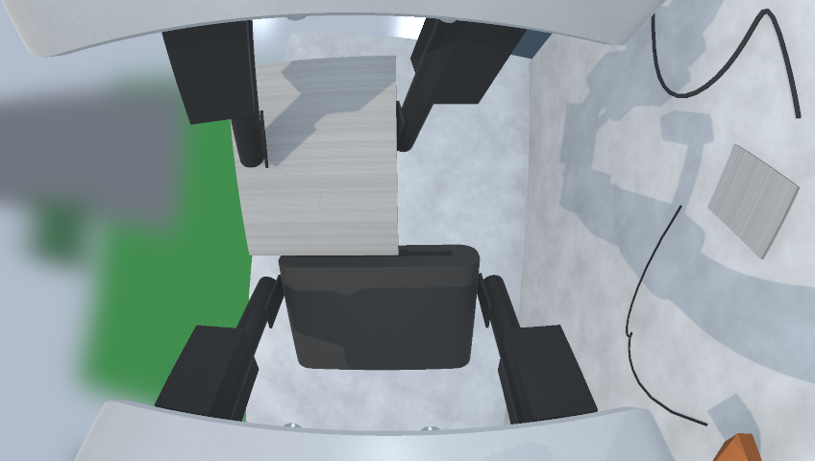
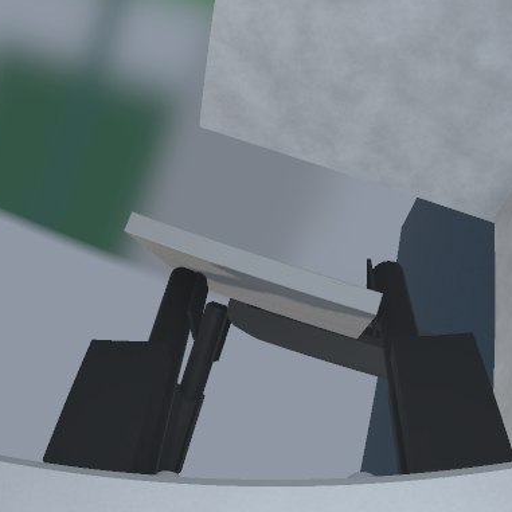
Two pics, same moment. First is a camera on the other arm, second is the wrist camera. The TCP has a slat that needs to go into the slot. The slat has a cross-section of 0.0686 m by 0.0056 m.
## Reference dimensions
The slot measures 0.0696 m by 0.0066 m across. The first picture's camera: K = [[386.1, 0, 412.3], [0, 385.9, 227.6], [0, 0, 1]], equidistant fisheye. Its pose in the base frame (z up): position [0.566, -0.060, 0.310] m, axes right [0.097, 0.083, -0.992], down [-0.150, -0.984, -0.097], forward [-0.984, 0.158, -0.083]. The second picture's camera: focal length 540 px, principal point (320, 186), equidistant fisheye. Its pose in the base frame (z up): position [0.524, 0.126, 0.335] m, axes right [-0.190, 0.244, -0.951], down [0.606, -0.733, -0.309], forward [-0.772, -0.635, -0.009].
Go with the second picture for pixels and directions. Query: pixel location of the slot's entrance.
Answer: (332, 324)
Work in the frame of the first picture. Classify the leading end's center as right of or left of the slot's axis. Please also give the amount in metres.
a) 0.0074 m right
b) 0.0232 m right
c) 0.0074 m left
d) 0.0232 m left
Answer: d
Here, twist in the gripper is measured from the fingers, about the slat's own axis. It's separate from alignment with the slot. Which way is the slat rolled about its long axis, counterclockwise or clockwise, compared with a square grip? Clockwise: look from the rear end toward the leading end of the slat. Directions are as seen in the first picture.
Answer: clockwise
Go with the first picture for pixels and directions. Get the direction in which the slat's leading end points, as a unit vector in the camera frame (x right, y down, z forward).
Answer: [0.00, 0.92, 0.38]
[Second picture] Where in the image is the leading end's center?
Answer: (276, 306)
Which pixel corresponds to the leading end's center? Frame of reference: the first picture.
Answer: (321, 252)
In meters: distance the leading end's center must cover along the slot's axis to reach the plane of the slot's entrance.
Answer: 0.0001 m
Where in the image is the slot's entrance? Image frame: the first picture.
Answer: (373, 253)
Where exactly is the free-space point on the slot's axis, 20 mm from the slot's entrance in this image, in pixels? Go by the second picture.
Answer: (333, 319)
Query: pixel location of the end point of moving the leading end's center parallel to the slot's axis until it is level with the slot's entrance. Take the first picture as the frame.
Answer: (321, 253)
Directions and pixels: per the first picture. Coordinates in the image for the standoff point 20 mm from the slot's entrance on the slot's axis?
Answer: (372, 210)
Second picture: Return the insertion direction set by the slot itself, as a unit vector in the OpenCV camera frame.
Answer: [0.01, 0.35, 0.94]
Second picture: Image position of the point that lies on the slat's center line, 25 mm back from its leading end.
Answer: (270, 296)
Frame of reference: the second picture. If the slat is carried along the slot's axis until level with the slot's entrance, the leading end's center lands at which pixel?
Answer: (276, 306)
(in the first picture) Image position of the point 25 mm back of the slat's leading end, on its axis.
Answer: (316, 199)
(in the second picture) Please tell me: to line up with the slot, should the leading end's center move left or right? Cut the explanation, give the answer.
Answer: right
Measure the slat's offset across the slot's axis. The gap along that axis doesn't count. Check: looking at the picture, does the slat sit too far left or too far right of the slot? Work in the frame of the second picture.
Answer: Too far left
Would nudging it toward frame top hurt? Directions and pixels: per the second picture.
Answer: Yes
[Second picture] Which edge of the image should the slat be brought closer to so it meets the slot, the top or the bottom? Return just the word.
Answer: bottom
